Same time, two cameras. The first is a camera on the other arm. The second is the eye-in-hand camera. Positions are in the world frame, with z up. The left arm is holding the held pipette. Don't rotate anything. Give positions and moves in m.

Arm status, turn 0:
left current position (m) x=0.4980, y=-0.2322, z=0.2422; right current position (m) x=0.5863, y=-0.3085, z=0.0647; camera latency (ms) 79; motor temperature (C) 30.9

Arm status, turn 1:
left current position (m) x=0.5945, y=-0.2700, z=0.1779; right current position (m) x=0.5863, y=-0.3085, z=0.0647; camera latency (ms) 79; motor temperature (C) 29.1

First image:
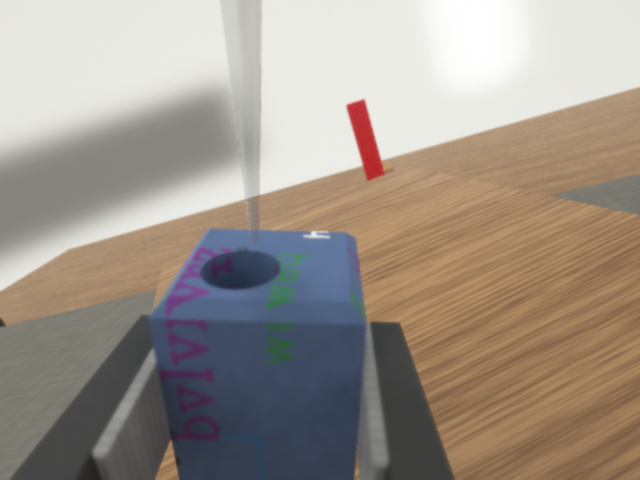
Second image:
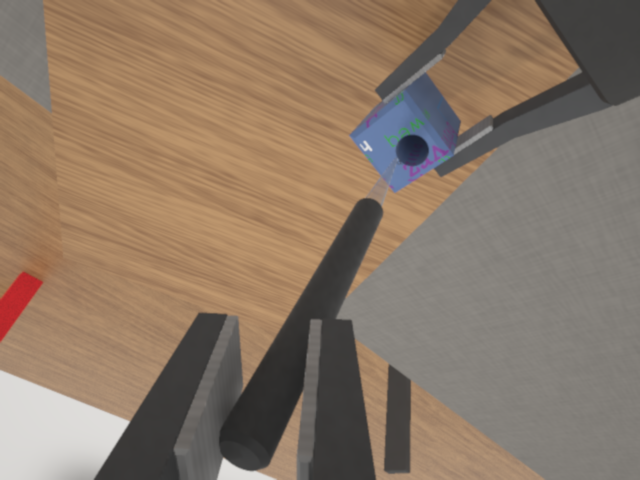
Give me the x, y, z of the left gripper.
x=0.5945, y=-0.2700, z=0.1779
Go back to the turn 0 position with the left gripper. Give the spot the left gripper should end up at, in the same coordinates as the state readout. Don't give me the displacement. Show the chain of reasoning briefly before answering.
Now at x=0.5945, y=-0.2700, z=0.1779
Move by x=-0.0965, y=0.0378, z=0.0643
x: 0.5945 - 0.0965 = 0.4980
y: -0.2700 + 0.0378 = -0.2322
z: 0.1779 + 0.0643 = 0.2422
Answer: x=0.4980, y=-0.2322, z=0.2422
